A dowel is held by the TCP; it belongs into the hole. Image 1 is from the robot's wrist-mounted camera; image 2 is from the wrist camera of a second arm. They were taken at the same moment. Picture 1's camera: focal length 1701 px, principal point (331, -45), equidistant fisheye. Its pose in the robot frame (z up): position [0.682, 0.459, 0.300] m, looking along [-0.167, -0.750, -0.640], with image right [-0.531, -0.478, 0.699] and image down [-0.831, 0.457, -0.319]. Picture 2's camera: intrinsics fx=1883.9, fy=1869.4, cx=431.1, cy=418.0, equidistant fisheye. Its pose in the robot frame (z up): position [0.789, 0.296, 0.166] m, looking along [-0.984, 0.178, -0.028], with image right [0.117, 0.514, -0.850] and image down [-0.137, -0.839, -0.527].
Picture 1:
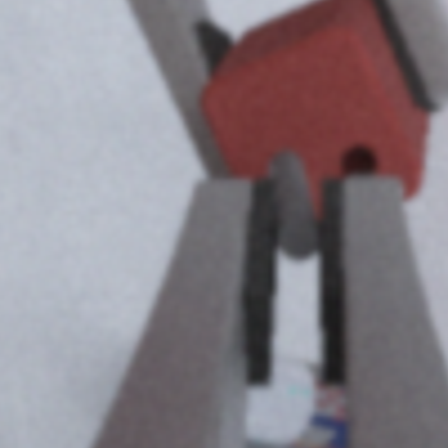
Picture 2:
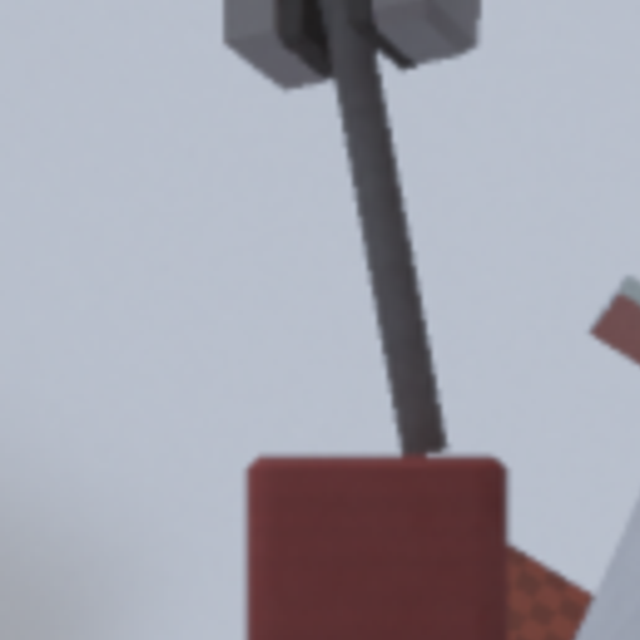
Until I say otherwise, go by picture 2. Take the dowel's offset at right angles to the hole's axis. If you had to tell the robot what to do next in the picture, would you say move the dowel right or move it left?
I'd say move it left.

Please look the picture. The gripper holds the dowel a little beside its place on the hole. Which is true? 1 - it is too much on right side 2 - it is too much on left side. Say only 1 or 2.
1

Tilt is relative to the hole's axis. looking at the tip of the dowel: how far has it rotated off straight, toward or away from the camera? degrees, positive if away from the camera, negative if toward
+2.5°

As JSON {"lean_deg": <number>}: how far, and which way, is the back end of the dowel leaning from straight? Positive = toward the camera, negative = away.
{"lean_deg": 2.5}

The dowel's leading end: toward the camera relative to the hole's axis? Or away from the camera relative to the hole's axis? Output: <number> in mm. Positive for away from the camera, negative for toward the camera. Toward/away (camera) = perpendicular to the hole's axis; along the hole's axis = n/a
-3.5

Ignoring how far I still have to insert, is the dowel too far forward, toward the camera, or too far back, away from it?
It's too far forward.

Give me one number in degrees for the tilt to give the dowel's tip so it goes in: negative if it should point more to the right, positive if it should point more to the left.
+10.2°

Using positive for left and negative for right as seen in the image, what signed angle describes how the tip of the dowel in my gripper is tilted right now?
-10.2°
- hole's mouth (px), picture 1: (358, 164)
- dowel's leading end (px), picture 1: (285, 167)
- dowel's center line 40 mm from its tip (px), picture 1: (298, 231)
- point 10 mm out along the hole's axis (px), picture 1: (352, 188)
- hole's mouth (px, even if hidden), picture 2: (334, 461)
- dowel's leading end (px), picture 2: (425, 454)
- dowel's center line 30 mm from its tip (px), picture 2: (364, 114)
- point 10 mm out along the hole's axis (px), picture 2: (335, 347)
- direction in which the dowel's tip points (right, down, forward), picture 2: [0.18, 0.98, 0.00]
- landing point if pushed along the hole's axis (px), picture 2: (425, 460)
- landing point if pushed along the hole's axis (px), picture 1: (286, 165)

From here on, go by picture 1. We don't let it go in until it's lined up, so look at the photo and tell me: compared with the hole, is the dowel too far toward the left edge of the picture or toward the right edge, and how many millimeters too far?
Toward the left edge, 8.0 mm

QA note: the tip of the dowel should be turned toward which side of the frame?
Right

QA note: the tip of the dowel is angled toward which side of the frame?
Left
